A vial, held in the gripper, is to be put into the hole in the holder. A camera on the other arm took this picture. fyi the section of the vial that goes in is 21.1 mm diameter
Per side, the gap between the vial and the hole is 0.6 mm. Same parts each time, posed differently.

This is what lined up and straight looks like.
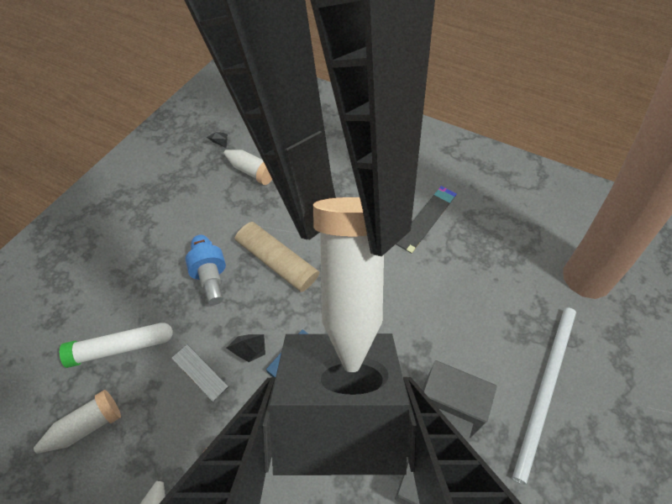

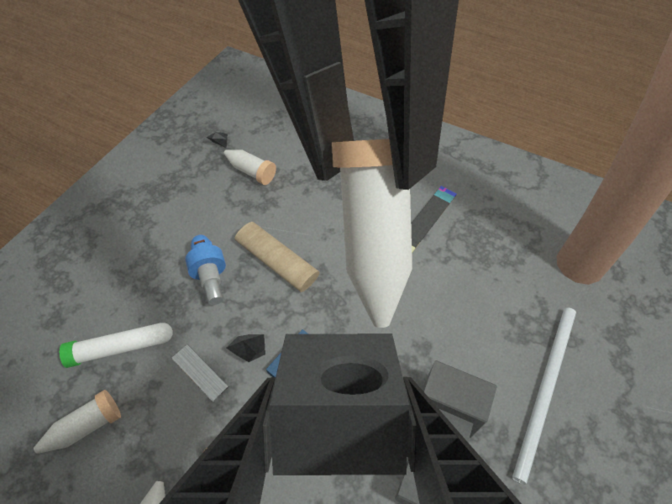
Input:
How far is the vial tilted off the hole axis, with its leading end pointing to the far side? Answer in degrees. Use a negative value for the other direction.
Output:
-4

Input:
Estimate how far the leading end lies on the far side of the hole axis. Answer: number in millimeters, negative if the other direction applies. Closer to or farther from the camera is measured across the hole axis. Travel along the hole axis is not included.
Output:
-7.3
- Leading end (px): (381, 324)
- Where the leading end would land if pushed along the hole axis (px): (380, 385)

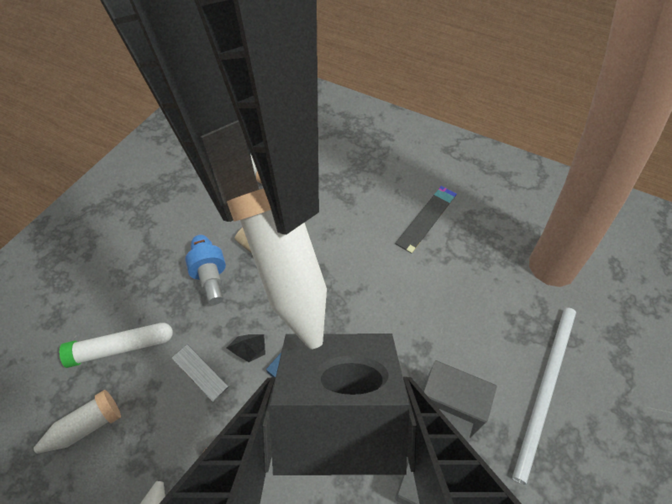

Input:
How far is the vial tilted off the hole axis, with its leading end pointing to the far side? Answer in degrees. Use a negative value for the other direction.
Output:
-9

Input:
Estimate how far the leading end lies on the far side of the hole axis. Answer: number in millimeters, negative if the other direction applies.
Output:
6.2
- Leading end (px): (315, 345)
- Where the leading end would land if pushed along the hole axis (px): (316, 365)

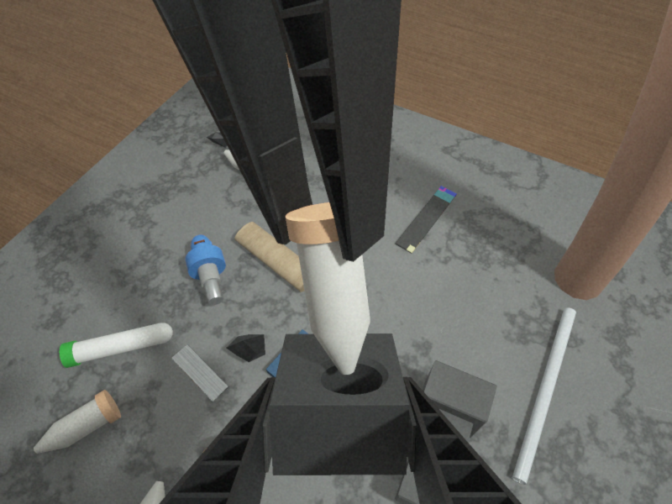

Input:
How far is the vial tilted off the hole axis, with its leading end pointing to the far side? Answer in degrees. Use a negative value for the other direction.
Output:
1

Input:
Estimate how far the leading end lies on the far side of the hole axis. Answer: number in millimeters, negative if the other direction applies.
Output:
1.3
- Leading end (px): (347, 370)
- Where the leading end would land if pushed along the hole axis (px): (347, 371)

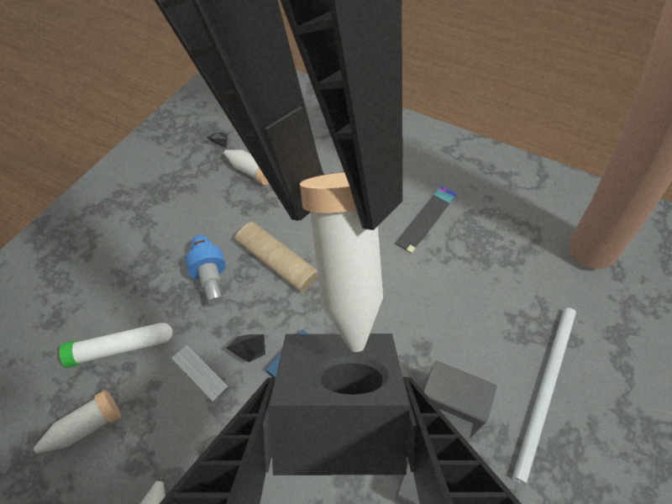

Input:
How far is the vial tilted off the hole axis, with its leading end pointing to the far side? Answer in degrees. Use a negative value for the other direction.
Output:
2

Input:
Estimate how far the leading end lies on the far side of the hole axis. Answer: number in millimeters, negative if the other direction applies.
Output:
-1.3
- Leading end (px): (356, 348)
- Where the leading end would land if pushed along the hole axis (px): (356, 375)

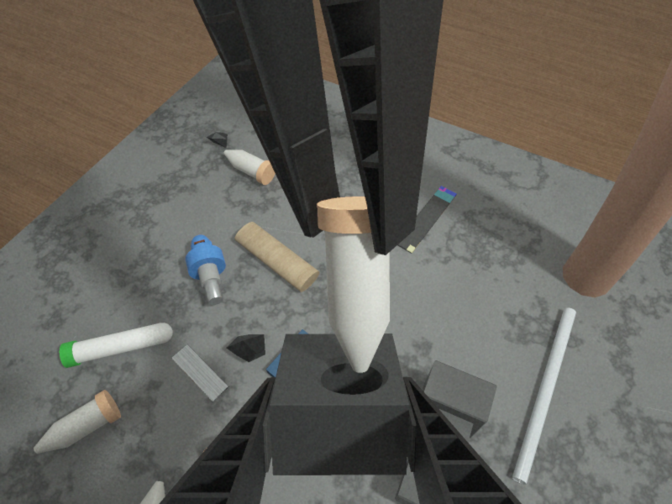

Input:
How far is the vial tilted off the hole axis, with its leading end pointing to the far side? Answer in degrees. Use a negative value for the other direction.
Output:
-1

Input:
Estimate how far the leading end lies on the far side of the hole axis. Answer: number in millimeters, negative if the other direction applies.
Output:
-1.2
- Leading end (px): (360, 368)
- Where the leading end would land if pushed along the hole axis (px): (360, 375)

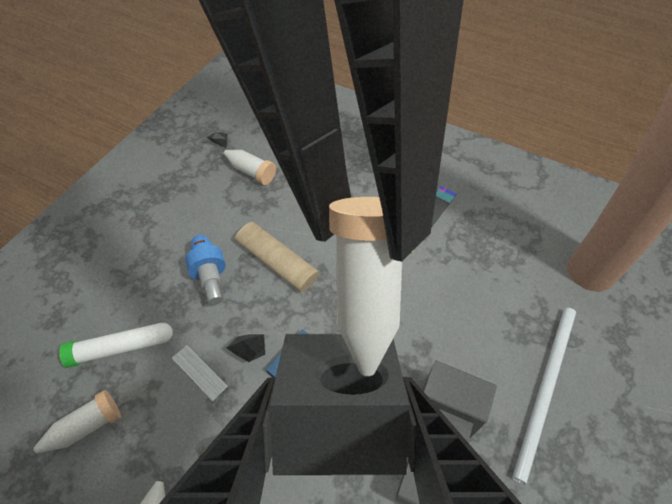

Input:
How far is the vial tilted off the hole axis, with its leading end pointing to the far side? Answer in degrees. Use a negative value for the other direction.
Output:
2

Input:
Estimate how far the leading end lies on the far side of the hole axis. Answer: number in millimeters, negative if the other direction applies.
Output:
-3.3
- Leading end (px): (367, 371)
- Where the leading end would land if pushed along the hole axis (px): (367, 379)

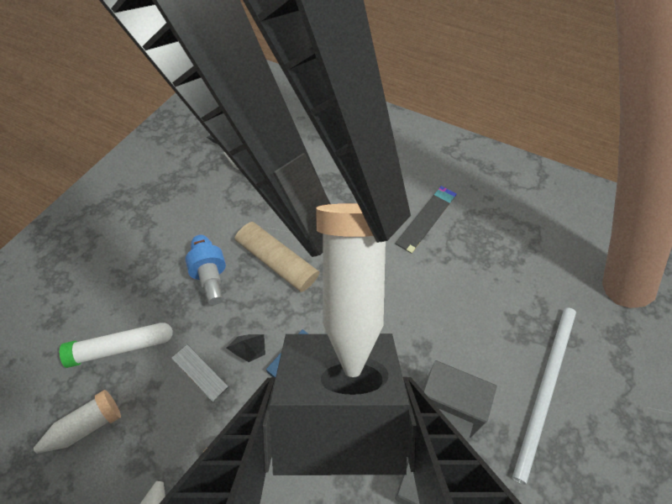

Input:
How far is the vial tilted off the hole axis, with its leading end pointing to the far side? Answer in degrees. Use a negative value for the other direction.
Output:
-4

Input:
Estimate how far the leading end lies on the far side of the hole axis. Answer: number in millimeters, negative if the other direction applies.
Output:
-0.4
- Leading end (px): (352, 373)
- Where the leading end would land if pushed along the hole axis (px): (352, 374)
